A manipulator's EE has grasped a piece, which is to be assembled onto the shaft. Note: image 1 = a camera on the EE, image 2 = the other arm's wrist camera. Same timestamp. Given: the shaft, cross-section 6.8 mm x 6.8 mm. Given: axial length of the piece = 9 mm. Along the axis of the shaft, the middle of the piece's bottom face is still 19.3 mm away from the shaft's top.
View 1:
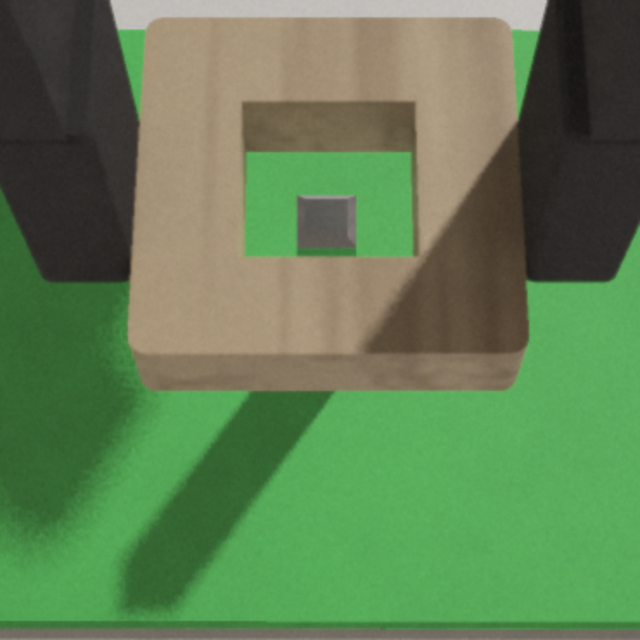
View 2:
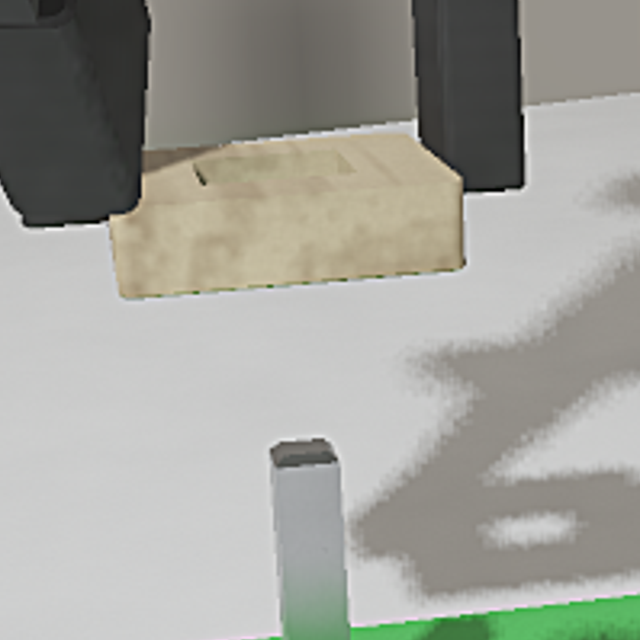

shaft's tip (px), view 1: [326, 217]
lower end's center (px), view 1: [328, 224]
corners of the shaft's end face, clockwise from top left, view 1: [305, 198], [347, 198], [347, 236], [305, 236]
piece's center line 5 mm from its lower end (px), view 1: [328, 199]
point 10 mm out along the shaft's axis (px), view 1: [326, 173]
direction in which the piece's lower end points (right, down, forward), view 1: [0.00, 0.38, 0.92]
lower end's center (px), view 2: [277, 250]
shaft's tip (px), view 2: [303, 446]
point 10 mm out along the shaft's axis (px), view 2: [297, 356]
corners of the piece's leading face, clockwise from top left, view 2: [108, 232], [408, 208], [469, 270], [119, 301]
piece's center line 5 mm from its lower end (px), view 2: [274, 205]
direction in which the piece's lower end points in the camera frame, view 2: [0.05, 0.97, 0.25]
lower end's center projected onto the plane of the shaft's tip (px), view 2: [288, 418]
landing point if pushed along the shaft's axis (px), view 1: [328, 305]
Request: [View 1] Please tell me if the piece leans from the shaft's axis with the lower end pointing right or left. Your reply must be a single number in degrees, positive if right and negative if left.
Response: 0
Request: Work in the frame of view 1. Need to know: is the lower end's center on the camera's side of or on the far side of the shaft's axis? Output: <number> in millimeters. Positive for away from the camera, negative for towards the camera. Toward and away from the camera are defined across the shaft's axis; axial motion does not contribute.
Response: -11.1
